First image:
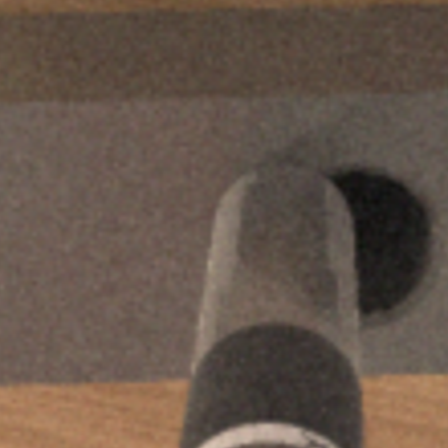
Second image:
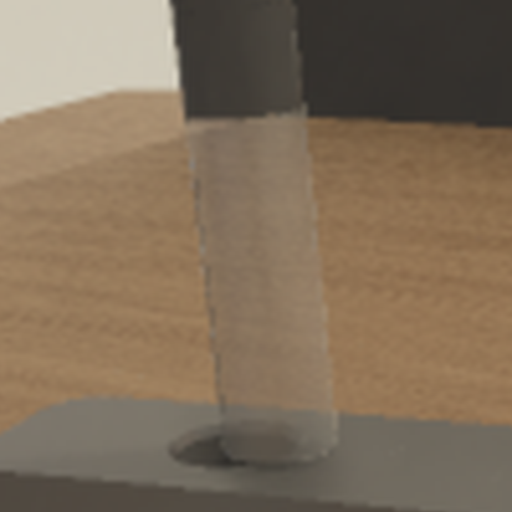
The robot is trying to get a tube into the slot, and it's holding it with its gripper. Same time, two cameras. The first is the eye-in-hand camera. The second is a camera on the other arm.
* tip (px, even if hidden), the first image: (283, 229)
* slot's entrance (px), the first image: (358, 248)
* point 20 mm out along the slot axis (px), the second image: (225, 326)
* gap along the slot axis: 0.6 mm

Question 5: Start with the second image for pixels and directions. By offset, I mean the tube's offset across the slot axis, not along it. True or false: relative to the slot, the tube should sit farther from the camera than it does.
True

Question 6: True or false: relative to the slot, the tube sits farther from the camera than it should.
False
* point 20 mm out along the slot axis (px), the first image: (359, 304)
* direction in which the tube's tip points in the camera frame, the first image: [-0.04, -0.49, 0.87]
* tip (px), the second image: (281, 450)
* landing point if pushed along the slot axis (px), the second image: (281, 454)
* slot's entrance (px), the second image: (236, 443)

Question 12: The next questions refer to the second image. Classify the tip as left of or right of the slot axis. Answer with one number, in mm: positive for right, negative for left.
+7.0

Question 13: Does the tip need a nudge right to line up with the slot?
no
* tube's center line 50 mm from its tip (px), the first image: (276, 385)

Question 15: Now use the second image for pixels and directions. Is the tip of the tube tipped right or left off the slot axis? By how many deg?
right, 1°
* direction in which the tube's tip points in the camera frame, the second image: [0.12, 0.90, 0.42]
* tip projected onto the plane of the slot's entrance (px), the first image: (284, 228)
